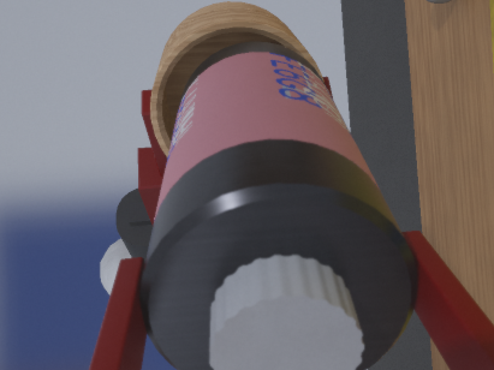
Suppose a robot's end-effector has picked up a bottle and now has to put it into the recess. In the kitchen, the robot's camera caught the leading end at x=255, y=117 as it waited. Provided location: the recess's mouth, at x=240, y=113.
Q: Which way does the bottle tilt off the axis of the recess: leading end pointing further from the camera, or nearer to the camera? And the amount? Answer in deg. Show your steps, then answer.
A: If it were straight, the bottle would be seen about 19° from end-on
It's seen about 21° from end-on
Its rear end leans 21 - 19 = 2° further from the camera, so its leading end points nearer to the camera
Answer: Nearer, 2°

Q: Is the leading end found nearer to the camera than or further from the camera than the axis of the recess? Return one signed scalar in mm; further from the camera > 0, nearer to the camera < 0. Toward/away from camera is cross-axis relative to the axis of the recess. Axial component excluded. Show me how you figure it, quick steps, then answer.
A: Leading end at x=255, y=117, recess at x=240, y=113
Gap along the axis ≈ 4.5 mm
Pushed straight in, it lands at x=254, y=113
Its miss has a component of 3.3 px further from the camera
Scale that way ≈ 2.45 px/mm
Offset = 3.3 / 2.45 = 1.3 mm
Answer: +1.3

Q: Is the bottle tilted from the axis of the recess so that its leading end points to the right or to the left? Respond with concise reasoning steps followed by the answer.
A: Leading end at x=255, y=117
50 mm back along its center line: x=263, y=176
If it were straight, that would be at x=270, y=170
The difference has a component of 8.3 px to the left
At about 3.27 px/mm, that's 8.3 / 3.27 = 2.5 mm
Its rear end leans asin(2.5 / 50) = 3° that way, so its leading end points to the right
Answer: Right
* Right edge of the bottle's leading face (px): x=323, y=101
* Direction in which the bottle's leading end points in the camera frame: [-0.07, -0.52, 0.85]
